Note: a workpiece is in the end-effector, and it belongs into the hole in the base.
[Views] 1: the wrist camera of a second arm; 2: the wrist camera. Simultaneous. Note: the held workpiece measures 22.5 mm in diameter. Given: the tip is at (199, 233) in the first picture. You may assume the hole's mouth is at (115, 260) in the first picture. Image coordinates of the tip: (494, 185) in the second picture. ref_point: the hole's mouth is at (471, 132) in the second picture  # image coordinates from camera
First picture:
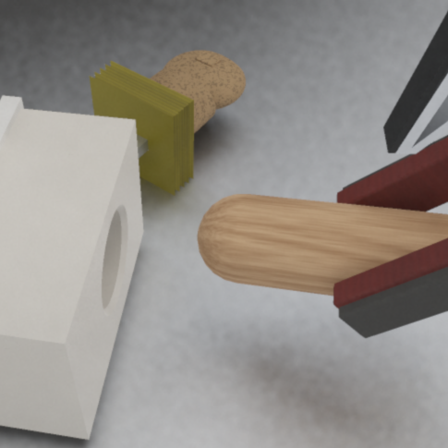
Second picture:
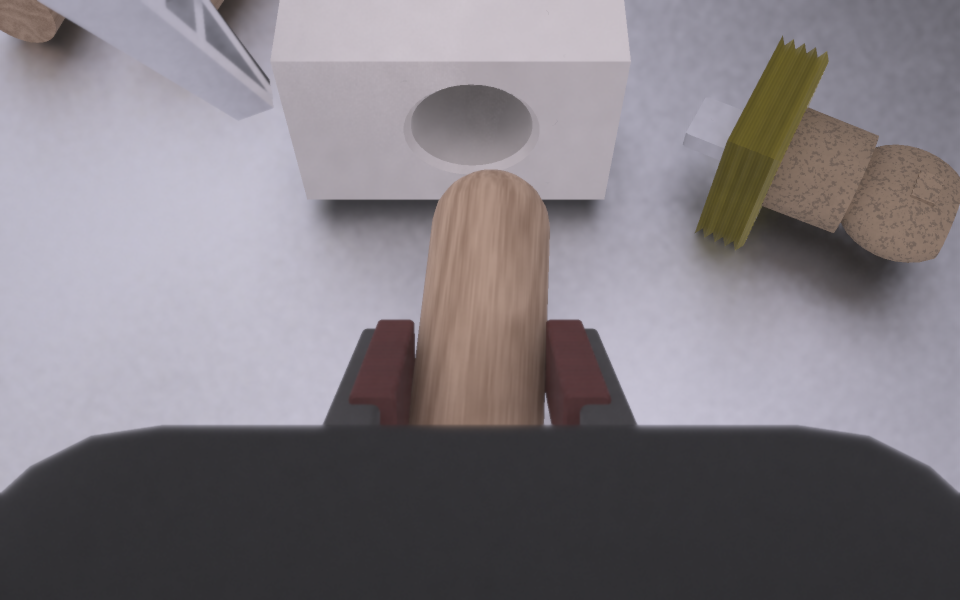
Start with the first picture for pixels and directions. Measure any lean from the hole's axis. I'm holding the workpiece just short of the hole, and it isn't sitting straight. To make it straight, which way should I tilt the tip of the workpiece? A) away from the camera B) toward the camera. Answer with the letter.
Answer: B
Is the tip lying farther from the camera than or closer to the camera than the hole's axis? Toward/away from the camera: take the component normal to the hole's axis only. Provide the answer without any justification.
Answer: Closer
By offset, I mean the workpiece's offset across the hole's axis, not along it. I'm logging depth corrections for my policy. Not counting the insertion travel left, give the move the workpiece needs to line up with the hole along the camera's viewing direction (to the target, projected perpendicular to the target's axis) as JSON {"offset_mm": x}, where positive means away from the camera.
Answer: {"offset_mm": 4.3}
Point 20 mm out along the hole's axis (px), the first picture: (190, 269)
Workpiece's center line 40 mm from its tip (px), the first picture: (361, 252)
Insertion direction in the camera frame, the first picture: [-0.98, -0.12, 0.13]
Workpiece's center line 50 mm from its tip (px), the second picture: (476, 410)
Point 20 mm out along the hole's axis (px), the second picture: (471, 207)
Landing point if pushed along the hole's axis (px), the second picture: (493, 103)
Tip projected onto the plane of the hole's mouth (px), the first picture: (116, 223)
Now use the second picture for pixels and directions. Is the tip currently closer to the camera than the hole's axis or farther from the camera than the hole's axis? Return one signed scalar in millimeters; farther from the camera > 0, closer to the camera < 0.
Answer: -9.2
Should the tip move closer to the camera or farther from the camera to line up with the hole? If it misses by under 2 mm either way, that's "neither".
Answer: Farther
